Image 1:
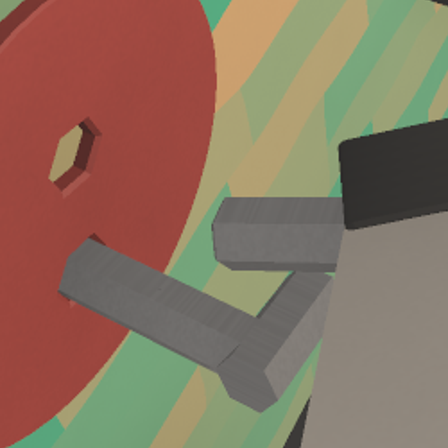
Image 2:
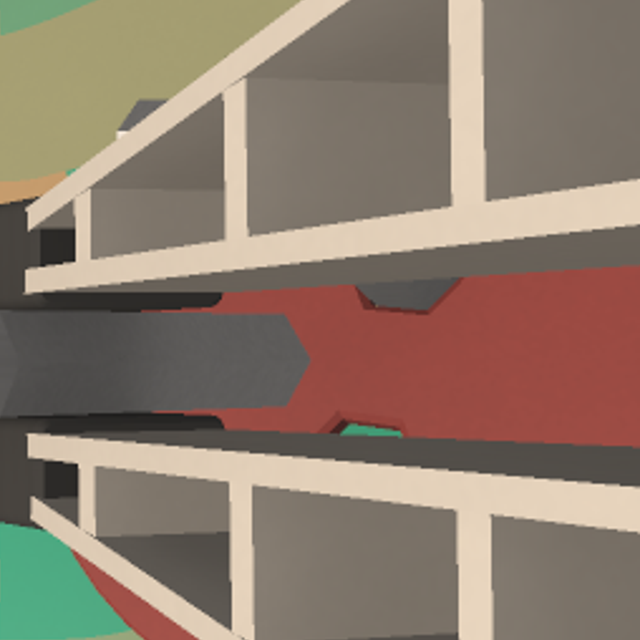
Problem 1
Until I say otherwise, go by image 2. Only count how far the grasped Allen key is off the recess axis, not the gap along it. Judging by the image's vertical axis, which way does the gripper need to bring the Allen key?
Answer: Down
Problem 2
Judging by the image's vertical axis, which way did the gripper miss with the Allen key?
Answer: Up
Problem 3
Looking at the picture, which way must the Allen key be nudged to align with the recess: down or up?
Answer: Down
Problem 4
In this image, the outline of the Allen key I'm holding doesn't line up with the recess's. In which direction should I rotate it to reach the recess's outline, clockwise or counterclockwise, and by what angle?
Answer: Clockwise, 6°.
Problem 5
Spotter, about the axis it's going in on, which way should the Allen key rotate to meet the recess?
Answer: Clockwise
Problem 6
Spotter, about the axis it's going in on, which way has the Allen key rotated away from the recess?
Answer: Counterclockwise
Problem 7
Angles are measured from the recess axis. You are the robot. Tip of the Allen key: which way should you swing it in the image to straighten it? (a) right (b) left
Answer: b
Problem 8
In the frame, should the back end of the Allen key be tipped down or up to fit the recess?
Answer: up
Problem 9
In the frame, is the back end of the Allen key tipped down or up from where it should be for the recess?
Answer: down
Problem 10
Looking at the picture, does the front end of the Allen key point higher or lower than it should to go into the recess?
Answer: higher
